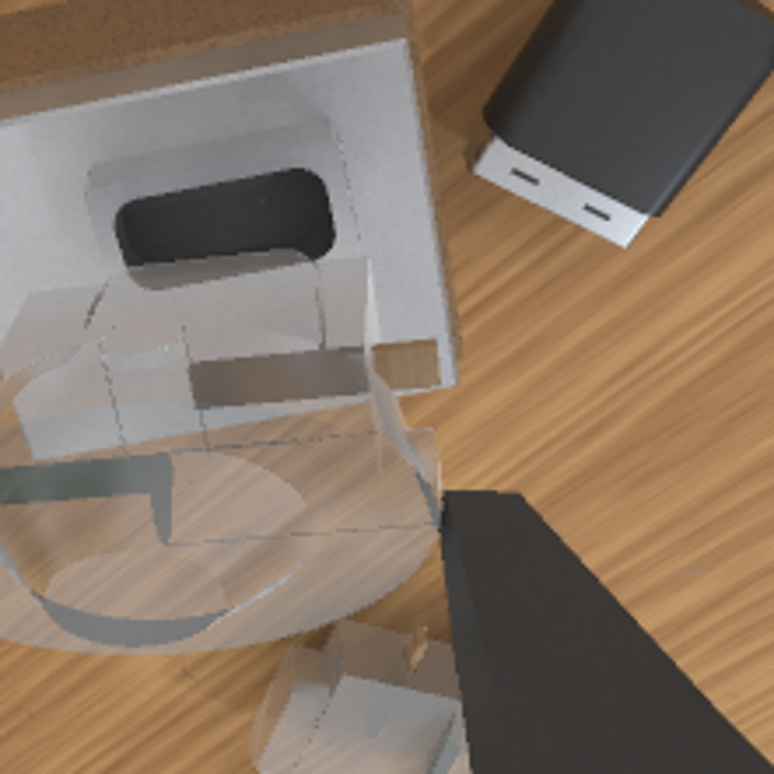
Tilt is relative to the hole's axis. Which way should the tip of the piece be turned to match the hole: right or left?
Left

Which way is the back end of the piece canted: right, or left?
It's canted left.

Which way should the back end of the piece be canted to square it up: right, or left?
It should be canted right.

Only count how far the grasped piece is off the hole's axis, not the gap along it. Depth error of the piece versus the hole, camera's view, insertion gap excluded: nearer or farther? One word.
farther

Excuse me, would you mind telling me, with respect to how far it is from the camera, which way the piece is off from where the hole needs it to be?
Too far from the camera

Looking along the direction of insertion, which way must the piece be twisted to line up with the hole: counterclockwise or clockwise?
counterclockwise

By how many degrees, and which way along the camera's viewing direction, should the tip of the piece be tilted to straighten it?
6° toward the camera

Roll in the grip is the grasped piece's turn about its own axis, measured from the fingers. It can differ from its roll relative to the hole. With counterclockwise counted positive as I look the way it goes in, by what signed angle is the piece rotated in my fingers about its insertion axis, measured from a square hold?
11°

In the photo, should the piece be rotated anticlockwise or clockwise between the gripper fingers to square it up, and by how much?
It should be rotated 11° clockwise between the fingers.

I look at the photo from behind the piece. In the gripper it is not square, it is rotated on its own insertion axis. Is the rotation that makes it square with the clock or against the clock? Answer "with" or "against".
with

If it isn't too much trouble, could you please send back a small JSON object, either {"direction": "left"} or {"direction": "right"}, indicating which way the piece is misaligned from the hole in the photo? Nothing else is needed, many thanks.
{"direction": "left"}
